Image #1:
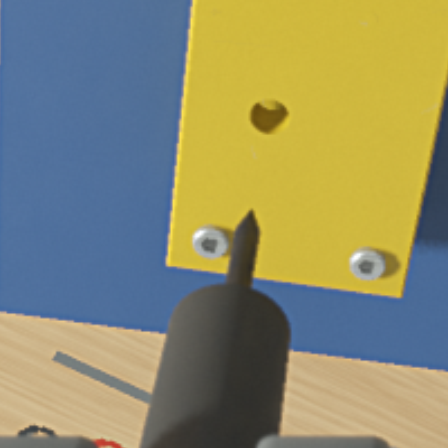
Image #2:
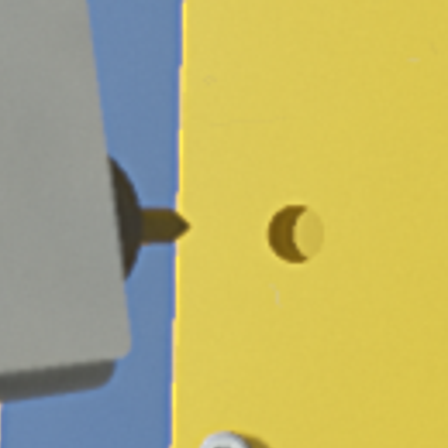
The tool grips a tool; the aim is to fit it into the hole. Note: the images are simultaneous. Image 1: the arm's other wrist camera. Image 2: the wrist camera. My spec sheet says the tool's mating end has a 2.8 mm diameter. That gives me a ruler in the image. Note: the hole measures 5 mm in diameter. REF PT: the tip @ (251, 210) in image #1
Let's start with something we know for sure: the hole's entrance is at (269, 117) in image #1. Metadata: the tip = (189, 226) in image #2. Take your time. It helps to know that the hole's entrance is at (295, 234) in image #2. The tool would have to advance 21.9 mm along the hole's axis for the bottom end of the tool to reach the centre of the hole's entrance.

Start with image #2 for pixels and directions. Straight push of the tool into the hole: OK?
Yes. It's lined up and straight, so push it straight in.
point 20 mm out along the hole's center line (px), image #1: (253, 205)
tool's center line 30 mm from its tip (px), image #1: (218, 396)
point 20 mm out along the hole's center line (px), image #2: (200, 234)
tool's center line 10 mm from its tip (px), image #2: (132, 226)
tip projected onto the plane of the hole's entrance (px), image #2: (295, 225)
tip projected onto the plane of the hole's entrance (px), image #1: (269, 112)
